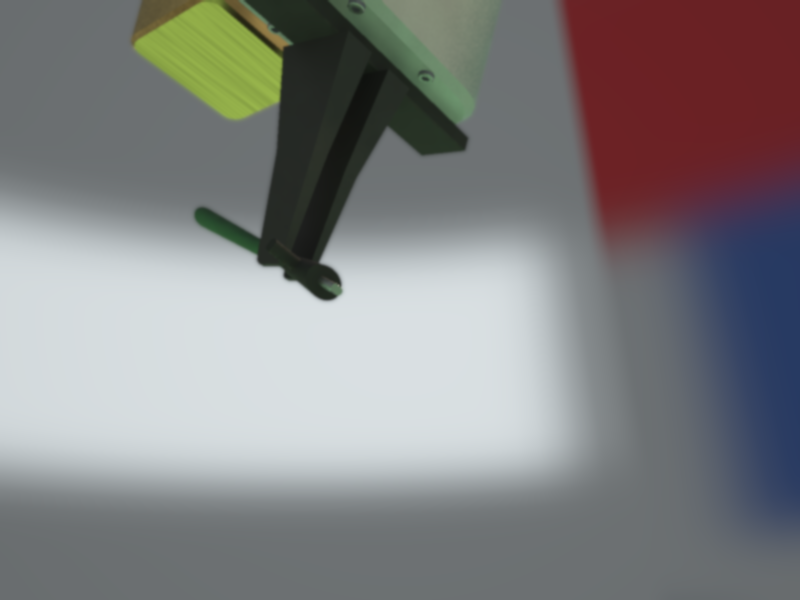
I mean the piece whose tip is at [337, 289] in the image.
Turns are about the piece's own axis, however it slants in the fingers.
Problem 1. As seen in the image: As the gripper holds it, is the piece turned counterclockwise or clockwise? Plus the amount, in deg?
Clockwise, 6°
